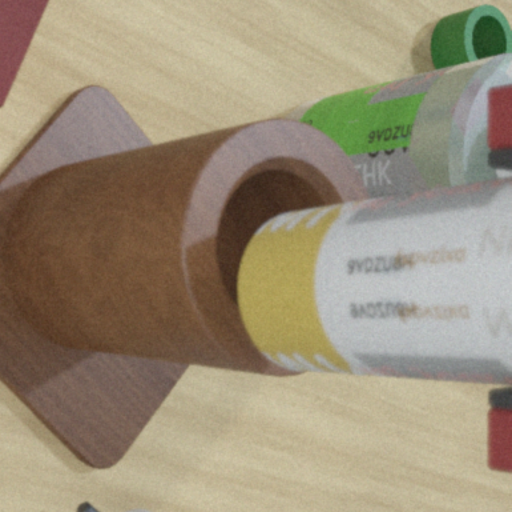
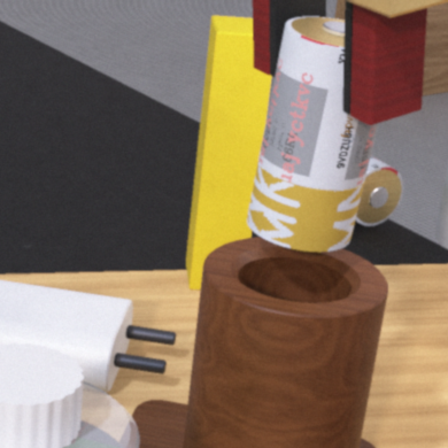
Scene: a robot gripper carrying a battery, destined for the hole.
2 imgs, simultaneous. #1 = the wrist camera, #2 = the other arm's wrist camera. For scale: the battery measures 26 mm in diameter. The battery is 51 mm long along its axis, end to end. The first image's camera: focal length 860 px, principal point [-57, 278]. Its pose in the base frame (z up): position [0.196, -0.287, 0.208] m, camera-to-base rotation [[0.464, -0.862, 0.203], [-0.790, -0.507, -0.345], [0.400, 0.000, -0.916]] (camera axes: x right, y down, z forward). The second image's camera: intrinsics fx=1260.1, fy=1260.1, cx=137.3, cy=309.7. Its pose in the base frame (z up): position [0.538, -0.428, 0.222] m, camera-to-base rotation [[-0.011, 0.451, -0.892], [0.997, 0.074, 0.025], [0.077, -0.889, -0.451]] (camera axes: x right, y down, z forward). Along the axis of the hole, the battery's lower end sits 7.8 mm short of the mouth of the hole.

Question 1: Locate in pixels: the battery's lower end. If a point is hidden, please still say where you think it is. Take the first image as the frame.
[300, 291]
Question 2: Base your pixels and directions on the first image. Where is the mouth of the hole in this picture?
[287, 247]
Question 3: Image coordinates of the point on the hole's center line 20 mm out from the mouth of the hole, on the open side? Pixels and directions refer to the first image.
[387, 243]
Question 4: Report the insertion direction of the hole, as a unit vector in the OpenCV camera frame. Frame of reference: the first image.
[-0.40, 0.00, 0.92]
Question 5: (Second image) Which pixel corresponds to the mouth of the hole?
[295, 273]
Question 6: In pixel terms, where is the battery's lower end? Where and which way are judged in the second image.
[298, 229]
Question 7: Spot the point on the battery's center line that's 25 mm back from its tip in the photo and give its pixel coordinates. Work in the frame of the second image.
[319, 134]
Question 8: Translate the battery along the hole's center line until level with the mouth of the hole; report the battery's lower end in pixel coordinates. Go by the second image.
[294, 258]
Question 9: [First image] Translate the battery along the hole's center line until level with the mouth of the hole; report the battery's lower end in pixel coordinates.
[265, 290]
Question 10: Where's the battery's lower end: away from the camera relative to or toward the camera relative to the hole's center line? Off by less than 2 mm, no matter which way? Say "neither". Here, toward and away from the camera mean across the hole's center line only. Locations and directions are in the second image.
Away
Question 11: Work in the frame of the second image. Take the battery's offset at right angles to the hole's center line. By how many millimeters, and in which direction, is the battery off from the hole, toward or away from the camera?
9.0 mm away from the camera
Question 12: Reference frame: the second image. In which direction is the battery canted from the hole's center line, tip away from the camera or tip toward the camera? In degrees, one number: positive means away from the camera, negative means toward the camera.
0.5
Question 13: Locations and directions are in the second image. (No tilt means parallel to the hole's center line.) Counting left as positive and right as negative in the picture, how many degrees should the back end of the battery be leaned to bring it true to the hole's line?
3.7°
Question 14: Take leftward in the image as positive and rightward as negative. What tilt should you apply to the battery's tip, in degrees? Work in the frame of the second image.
-3.7°
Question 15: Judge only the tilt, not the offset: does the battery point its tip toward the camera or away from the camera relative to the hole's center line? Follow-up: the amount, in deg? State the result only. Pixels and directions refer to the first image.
2.5° away
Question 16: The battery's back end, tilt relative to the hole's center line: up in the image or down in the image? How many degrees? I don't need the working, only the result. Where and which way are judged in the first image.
2.8° up
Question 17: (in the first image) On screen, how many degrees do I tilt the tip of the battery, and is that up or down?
2.8°, up
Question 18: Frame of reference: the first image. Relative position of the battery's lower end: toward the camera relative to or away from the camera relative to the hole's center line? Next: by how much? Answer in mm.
5.1 mm toward
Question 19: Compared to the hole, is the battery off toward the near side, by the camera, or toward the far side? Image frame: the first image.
Toward the near side, 5.1 mm.
